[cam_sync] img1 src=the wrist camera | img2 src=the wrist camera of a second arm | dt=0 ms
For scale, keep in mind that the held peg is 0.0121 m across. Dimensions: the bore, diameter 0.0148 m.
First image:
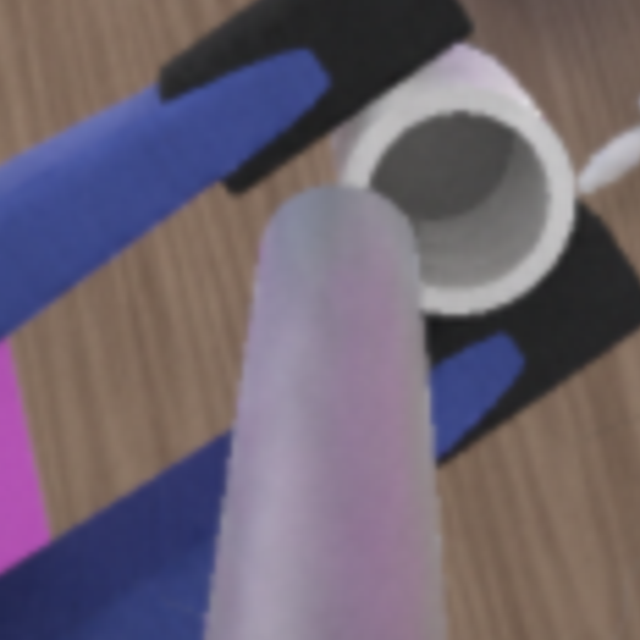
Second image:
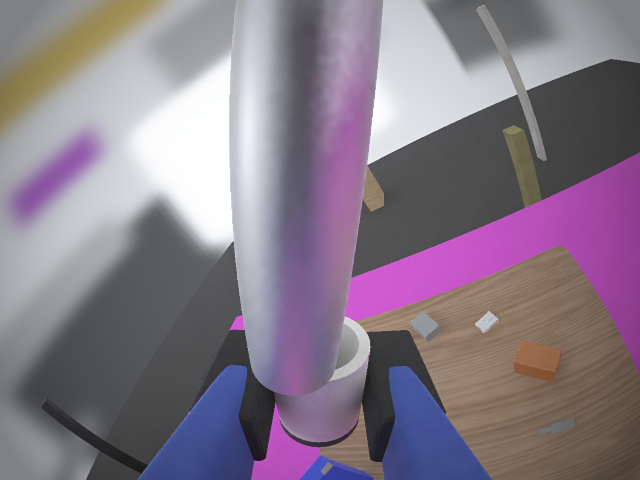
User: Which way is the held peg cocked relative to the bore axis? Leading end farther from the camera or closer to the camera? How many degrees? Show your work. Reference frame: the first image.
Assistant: If it were straight, the held peg would be seen about 18° from end-on
It's seen about 25° from end-on
Its rear end leans 25 - 18 = 7° farther from the camera, so its leading end points closer to the camera
Answer: closer, 7°
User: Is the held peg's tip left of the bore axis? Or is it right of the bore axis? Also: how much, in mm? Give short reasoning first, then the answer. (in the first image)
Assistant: Leading end at [339, 253], bore at [458, 202]
Gap along the axis ≈ 4.6 mm
Pushed straight in, it lands at [337, 235]
Its miss has a component of 126.5 px left
Scale that way ≈ 12.58 px/mm
Offset = 126.5 / 12.58 = 10.1 mm
Answer: left, 10.1 mm
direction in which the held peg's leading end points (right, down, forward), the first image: [0.04, -0.41, 0.91]
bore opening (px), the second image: [317, 342]
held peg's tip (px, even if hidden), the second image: [293, 362]
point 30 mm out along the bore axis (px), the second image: [315, 167]
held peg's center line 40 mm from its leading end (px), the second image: [307, 21]
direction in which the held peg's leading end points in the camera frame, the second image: [-0.07, 0.88, 0.48]
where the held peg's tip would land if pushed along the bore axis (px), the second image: [295, 382]
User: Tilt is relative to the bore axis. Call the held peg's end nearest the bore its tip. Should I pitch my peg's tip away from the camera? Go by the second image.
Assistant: No.
